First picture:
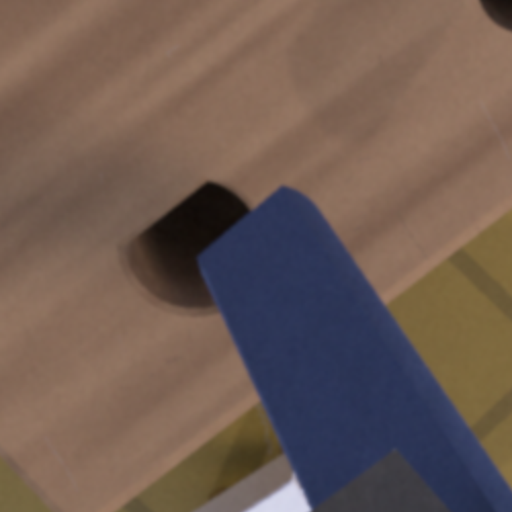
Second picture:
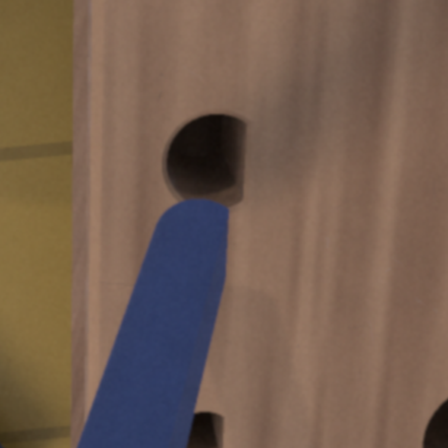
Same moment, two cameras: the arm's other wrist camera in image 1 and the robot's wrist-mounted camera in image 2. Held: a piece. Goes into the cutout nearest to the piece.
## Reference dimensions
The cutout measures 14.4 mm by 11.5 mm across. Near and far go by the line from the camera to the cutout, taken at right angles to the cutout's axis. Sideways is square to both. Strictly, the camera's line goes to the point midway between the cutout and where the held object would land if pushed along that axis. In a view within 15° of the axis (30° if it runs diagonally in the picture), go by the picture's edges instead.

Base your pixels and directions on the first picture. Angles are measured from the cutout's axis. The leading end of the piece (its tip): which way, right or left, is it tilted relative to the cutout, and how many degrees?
Left, 15°
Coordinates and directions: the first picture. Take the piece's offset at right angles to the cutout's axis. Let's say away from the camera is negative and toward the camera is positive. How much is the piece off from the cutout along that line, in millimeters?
+6 mm
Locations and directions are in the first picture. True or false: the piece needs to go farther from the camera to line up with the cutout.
True
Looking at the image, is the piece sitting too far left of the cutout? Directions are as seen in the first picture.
No
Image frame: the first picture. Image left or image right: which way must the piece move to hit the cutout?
Image left
